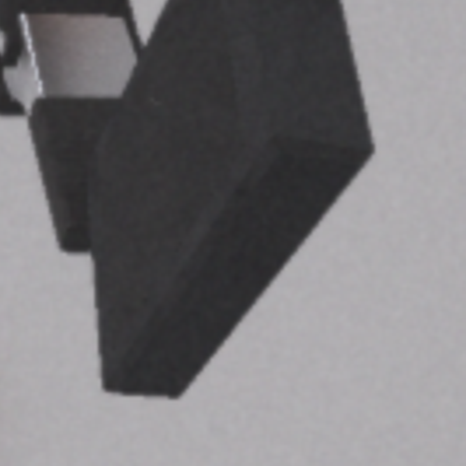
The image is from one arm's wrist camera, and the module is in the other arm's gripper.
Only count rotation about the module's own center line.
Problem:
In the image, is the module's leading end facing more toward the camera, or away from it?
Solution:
toward
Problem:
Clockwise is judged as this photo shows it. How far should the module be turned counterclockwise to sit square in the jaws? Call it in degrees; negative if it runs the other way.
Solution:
+3
